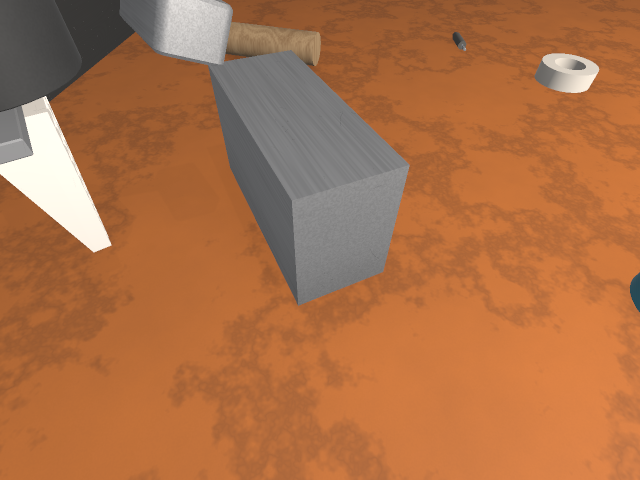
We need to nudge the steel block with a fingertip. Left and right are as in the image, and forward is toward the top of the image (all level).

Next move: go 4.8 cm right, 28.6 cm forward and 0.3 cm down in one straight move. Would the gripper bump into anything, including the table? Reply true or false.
false
